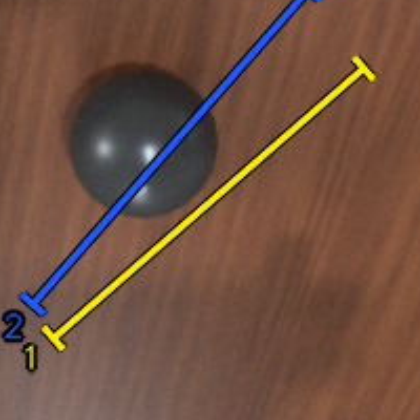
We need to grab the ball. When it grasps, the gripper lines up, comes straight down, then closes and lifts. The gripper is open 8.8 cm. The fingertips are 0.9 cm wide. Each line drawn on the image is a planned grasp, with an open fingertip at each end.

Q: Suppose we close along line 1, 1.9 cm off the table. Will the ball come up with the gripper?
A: No
